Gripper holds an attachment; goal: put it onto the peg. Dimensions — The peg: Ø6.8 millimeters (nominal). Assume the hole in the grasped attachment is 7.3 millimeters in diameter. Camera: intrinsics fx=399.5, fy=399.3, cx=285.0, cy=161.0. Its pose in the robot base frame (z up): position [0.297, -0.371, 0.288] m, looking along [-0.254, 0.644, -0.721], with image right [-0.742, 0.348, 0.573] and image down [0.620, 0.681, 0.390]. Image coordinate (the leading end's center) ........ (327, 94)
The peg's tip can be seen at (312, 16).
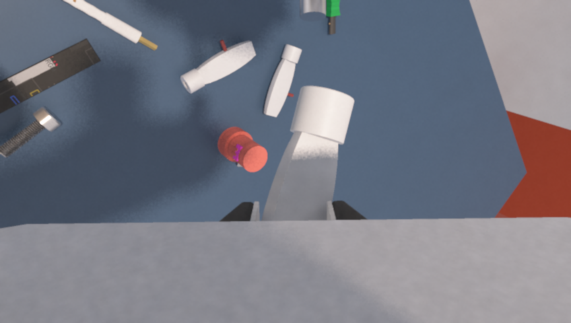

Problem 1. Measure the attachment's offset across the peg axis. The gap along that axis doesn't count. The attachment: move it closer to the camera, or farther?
Closer
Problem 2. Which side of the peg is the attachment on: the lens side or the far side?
the far side
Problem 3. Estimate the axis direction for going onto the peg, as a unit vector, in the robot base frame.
[-0.61, -0.68, -0.41]
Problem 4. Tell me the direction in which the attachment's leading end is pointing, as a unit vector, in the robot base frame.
[-0.79, -0.57, -0.24]
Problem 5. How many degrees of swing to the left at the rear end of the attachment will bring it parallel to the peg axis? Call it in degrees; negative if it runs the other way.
-15
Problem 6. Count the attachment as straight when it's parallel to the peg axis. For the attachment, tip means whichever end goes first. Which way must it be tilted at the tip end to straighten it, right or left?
left
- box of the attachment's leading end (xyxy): [301, 85, 354, 102]
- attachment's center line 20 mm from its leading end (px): (309, 166)
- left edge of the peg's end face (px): (299, 17)
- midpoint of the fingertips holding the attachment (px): (293, 220)
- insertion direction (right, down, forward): [-0.02, -1.00, 0.02]
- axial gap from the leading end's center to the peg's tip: 19 mm
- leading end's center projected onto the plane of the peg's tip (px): (326, 22)
